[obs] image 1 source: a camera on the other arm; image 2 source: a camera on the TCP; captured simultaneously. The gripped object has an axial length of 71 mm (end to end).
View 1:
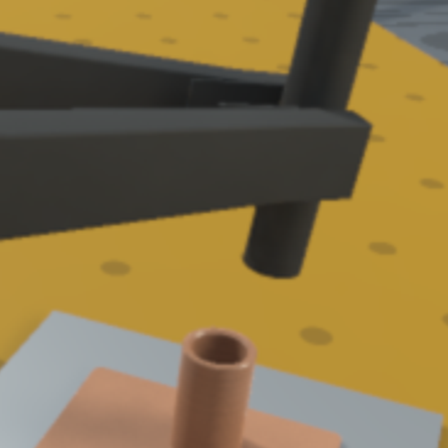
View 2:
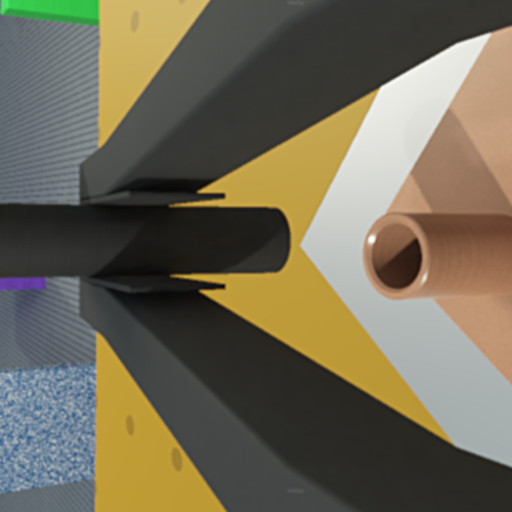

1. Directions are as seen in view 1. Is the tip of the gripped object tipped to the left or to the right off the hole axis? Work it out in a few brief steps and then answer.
Tip at (271, 264)
50 mm back along its center line: (322, 72)
If it were straight, that would be at (304, 72)
The difference has a component of 17.6 px to the right
At about 4.43 px/mm, that's 17.6 / 4.43 = 4.0 mm
Its tail end leans asin(4.0 / 50) = 5° that way, so its tip points to the left
So: left

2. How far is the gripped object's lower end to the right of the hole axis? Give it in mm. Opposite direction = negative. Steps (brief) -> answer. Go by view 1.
Tip at (271, 264), hole at (219, 346)
Gap along the axis ≈ 26.4 mm
Pushed straight in, it lands at (256, 350)
Its miss has a component of 37.3 px to the right
Scale that way ≈ 3.75 px/mm
Offset = 37.3 / 3.75 = 9.9 mm
So: 9.9

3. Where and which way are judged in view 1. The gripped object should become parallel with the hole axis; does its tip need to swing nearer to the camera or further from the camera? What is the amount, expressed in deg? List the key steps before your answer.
Tip at (271, 264)
50 mm back along its center line: (322, 72)
If it were straight, that would be at (304, 72)
The difference has a component of 2.6 px further from the camera
At about 1.32 px/mm, that's 2.6 / 1.32 = 2.0 mm
Its tail end leans asin(2.0 / 50) = 2° that way, so its tip points nearer to the camera
So: further, 2 degrees

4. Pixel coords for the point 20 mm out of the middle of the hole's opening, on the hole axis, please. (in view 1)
(229, 282)

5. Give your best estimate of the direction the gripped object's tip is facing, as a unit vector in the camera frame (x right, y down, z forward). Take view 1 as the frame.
[-0.16, 0.85, 0.50]

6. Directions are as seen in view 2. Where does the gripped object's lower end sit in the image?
(273, 240)

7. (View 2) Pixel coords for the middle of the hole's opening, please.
(393, 256)

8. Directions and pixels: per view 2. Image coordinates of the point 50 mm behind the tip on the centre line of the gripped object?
(58, 240)

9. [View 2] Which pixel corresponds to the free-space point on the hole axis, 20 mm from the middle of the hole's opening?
(322, 257)

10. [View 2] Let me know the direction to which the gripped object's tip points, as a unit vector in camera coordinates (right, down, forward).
[0.96, 0.00, 0.30]

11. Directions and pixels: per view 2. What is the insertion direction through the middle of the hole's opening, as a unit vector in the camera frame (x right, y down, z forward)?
[0.93, 0.00, 0.38]

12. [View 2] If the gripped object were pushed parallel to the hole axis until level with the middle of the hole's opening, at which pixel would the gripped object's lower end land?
(364, 239)
